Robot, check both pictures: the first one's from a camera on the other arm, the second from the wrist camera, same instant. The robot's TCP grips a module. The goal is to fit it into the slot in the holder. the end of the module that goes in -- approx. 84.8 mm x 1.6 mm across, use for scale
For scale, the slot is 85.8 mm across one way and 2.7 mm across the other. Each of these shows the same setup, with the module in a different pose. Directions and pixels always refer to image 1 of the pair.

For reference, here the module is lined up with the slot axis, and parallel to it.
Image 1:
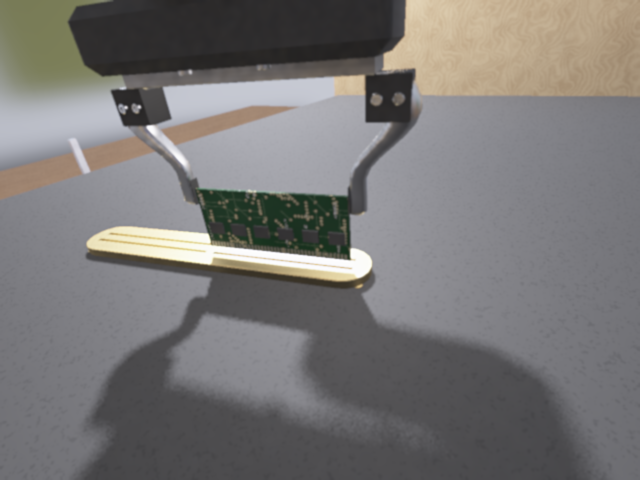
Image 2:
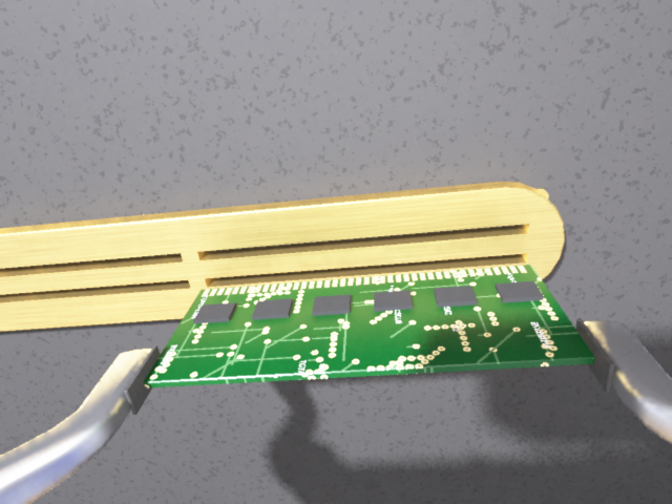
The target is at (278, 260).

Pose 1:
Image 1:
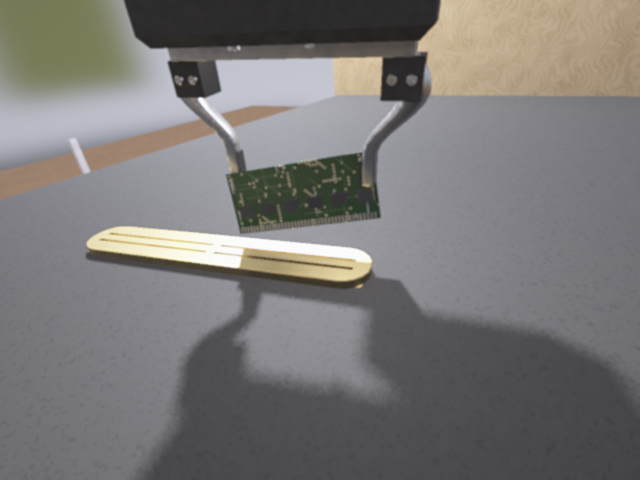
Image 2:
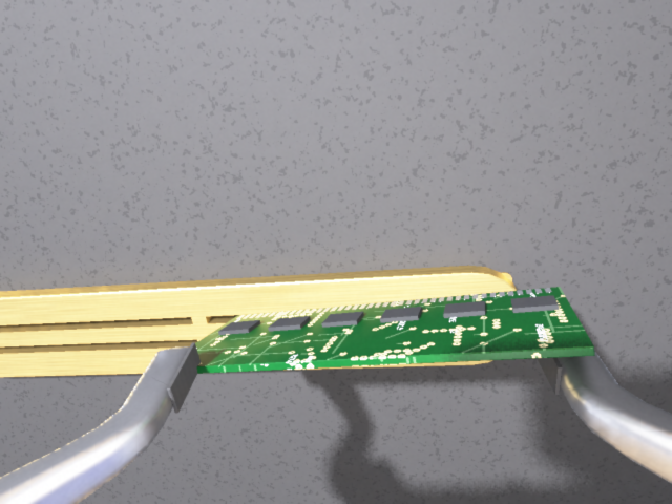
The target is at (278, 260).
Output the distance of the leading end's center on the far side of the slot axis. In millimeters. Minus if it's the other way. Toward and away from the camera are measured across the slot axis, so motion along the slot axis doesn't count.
10.8

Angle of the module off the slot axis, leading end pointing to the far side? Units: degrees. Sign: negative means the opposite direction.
-15

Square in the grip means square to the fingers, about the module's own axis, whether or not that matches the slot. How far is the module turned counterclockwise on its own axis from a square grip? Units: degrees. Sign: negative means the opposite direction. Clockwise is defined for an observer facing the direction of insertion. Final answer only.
5
